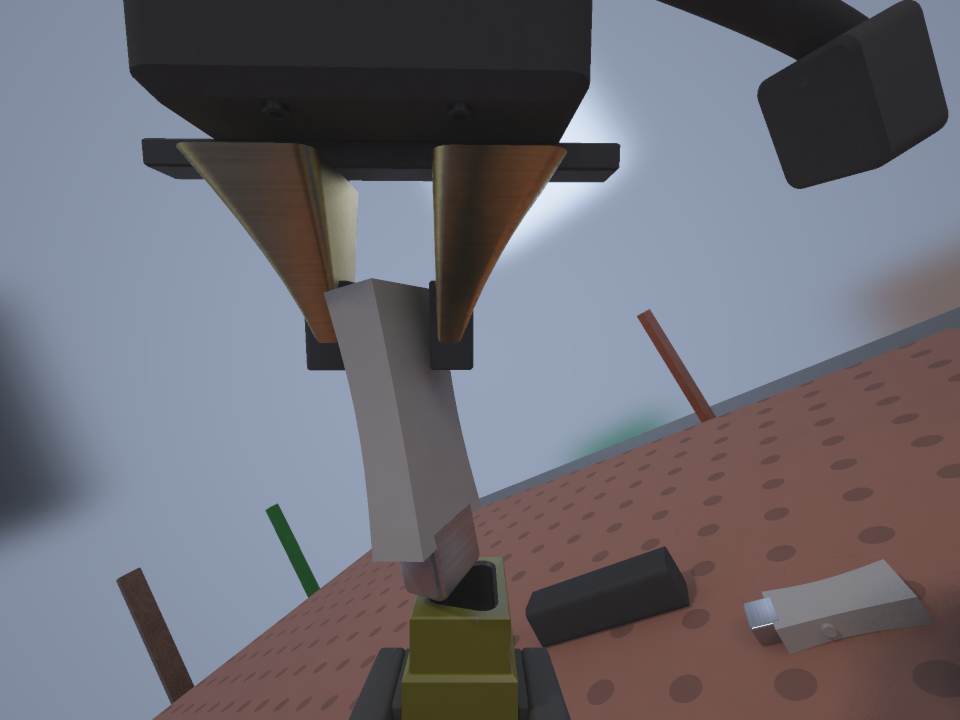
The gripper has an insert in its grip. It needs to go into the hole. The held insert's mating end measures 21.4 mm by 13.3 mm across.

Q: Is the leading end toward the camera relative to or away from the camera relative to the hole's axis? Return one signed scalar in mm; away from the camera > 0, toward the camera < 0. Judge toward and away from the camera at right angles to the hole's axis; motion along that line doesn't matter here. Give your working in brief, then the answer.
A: Leading end at (441, 576), hole at (462, 582)
Gap along the axis ≈ 4.8 mm
Pushed straight in, it lands at (441, 595)
Its miss has a component of 12.4 px toward the camera
Scale that way ≈ 2.05 px/mm
Offset = 12.4 / 2.05 = 6.0 mm
=> -6.0

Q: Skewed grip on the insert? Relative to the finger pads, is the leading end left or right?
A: right

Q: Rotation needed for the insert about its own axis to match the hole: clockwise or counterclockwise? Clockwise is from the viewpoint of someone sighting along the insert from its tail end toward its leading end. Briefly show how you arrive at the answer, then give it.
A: Across its leading end, its midline runs from (419, 575) to (464, 576)
Matched to the hole, that would run from (416, 580) to (466, 571)
So it's rolled about 23° clockwise
=> counterclockwise

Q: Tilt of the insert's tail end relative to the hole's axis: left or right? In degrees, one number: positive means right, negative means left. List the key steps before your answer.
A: Leading end at (441, 576)
50 mm back along its center line: (404, 377)
If it were straight, that would be at (441, 373)
The difference has a component of 37.0 px left
At about 4.05 px/mm, that's 37.0 / 4.05 = 9.1 mm
Its tail end leans asin(9.1 / 50) = 10° that way, so its leading end points right
=> -10

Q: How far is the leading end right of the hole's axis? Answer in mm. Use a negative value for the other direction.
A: -5.5

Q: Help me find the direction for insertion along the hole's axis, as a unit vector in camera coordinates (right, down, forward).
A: [0.00, 1.00, -0.01]

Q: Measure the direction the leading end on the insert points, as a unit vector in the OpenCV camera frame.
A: [0.18, 0.98, -0.01]

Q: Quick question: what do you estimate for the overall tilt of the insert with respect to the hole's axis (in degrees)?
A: 11 degrees
